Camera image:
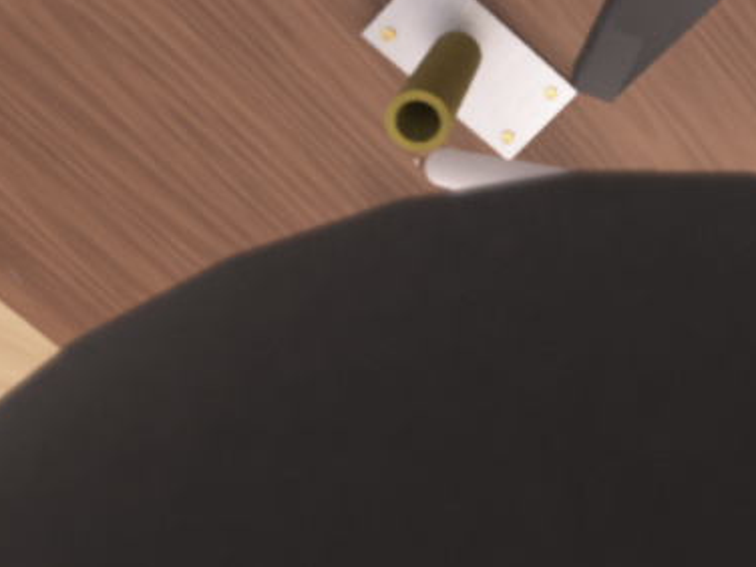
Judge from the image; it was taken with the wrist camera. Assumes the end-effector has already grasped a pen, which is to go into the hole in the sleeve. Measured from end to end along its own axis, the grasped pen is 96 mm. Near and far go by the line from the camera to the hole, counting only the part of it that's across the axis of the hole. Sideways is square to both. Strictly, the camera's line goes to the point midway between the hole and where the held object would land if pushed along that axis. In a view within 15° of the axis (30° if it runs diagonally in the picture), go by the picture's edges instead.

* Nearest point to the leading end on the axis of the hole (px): [415, 125]
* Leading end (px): [416, 160]
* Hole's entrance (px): [417, 121]
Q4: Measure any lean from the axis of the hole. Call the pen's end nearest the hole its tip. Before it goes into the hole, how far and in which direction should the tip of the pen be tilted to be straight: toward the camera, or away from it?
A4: 26° toward the camera
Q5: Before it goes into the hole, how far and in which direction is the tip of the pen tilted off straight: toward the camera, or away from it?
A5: 26° away from the camera
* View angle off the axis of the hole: 20°
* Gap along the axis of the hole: 3 mm
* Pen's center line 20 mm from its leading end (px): [448, 167]
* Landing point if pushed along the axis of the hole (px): [419, 155]
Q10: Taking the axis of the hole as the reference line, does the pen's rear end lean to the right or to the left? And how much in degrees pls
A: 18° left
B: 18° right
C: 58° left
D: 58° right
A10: B
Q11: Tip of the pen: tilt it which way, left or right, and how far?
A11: 18° to the right
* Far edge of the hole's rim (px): [407, 140]
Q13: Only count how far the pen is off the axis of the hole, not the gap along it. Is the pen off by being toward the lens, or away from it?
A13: Away from the lens, 7 mm.
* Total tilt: 31°
